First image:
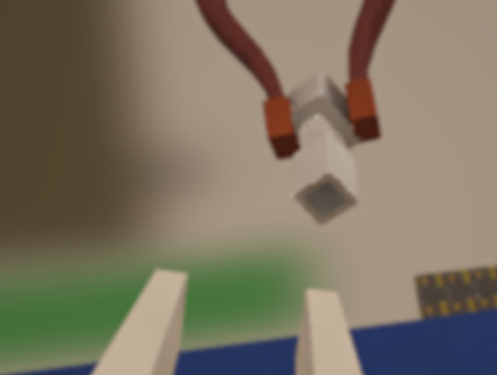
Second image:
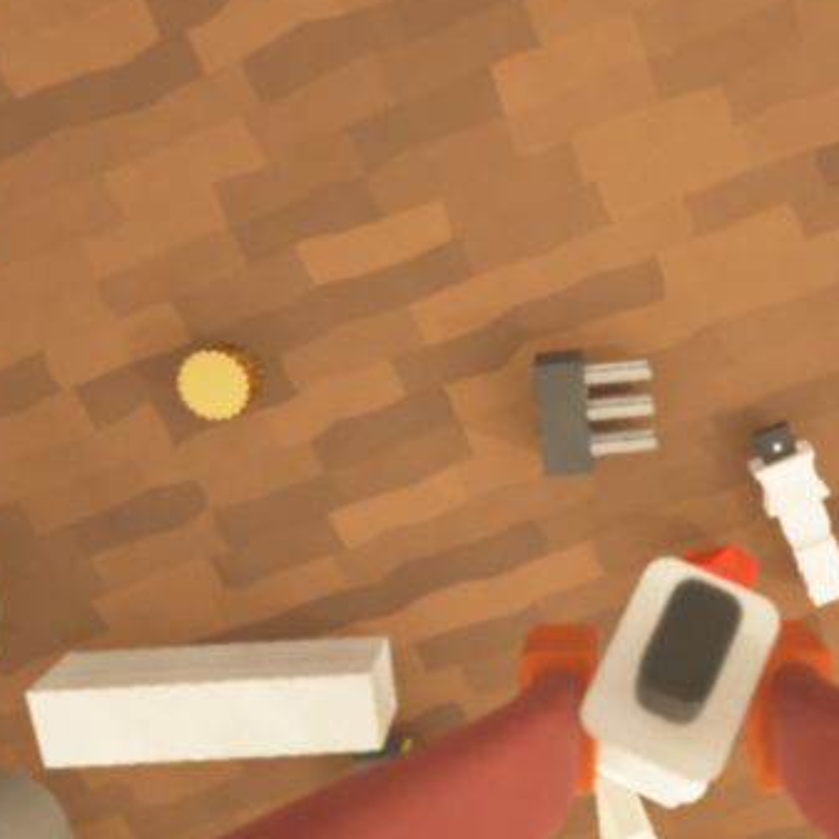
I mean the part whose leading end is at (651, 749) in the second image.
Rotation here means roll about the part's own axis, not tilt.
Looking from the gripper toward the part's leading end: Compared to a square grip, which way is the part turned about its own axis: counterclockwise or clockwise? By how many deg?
25.5° clockwise
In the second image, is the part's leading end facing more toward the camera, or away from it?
away
